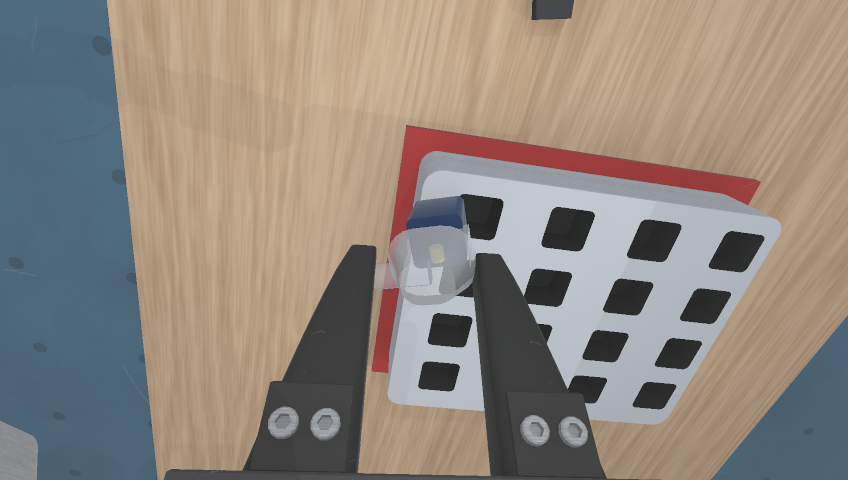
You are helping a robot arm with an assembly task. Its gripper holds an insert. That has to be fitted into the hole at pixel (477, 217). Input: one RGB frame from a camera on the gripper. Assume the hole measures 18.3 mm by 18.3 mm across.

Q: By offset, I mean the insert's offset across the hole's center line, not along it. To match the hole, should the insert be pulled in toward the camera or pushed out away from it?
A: Pushed out

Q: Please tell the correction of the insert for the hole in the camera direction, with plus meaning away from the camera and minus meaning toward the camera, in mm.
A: +8 mm

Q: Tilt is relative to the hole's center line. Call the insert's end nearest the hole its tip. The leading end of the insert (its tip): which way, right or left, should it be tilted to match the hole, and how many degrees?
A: Left, 9°

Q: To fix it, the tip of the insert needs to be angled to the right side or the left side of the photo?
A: It needs to be angled to the left side.

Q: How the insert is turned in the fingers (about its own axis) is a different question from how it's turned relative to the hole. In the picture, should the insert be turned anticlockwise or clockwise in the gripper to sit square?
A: clockwise

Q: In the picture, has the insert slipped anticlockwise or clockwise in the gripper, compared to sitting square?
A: anticlockwise

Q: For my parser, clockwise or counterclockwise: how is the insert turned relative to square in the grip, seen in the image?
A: counterclockwise

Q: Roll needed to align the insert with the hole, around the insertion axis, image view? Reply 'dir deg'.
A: cw 19

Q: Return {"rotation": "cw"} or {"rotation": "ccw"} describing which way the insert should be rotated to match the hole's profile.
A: {"rotation": "cw"}

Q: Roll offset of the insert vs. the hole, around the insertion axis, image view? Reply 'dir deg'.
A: ccw 19

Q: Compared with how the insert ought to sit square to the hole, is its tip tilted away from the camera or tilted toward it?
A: Away from the camera

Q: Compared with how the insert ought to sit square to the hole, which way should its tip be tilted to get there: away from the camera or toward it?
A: Toward it

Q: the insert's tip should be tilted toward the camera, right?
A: yes

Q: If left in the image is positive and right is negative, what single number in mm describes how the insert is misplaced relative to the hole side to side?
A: +13 mm
